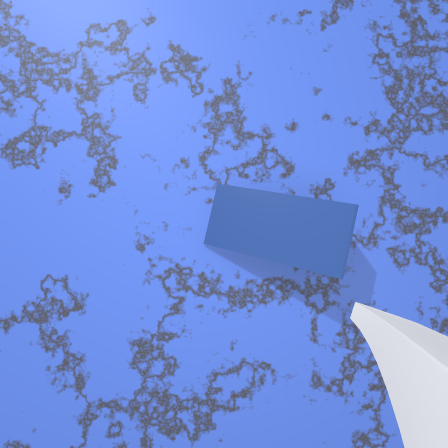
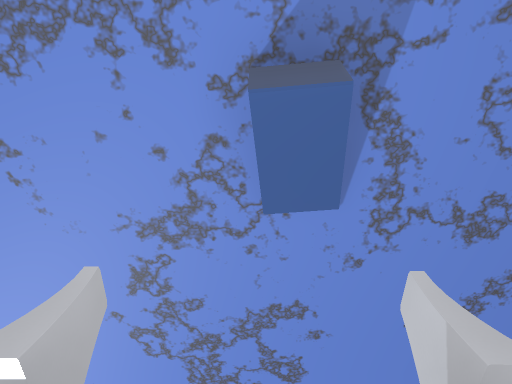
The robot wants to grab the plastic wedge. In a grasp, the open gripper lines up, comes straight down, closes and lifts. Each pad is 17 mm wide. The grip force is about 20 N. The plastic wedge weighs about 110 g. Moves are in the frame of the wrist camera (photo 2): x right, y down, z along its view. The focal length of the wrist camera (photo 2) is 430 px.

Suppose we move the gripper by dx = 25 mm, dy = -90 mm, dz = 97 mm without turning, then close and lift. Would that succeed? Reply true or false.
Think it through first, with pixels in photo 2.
Open fingertips: (209, 86) and (388, 89)
Their height above the table: 19 mm
Way in: clear.
The fingers overlap it by 24 mm from their tips.
Width at the pads: 54 mm
Once gripped, the pads press on it head-on.
Weight: about 110 g
Center of mass: (298, 130), 30 mm horizontally from the middle of where it's gripped
The pads can hold that.
Answer: true
